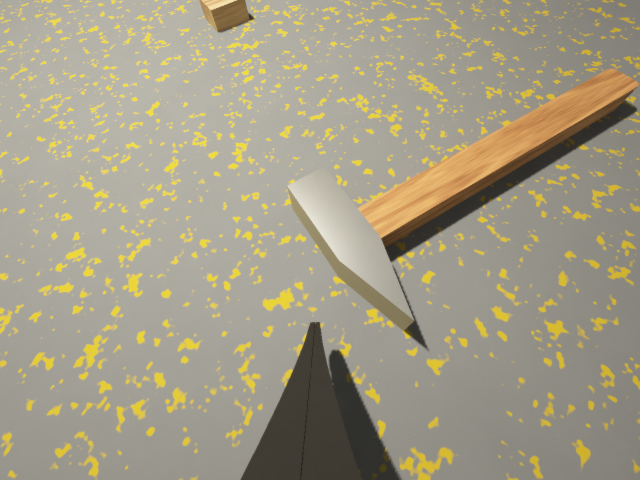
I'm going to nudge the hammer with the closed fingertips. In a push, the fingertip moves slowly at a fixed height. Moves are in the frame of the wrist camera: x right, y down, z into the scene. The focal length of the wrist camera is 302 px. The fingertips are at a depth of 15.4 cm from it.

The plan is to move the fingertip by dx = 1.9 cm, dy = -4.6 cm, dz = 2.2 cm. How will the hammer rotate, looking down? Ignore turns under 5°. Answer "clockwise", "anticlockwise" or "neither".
neither
